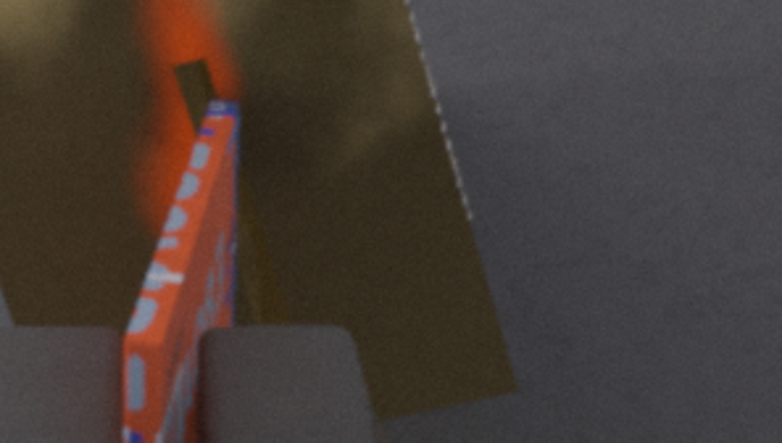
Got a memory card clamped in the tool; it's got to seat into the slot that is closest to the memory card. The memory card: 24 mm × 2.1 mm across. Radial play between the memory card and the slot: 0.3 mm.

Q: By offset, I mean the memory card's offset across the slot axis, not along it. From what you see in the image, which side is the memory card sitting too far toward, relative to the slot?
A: The left
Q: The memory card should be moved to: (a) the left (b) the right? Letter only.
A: b
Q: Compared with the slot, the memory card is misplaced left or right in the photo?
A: Left
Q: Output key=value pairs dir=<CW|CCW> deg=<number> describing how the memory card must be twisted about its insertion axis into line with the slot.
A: dir=CCW deg=18
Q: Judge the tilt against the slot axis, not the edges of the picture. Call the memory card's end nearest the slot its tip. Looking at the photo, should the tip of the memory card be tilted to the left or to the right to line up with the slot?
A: To the left.
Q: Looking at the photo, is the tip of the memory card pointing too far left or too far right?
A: It's pointing too far right.
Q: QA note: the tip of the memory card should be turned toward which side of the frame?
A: Left
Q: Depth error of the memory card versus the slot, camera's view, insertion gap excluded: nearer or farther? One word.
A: farther
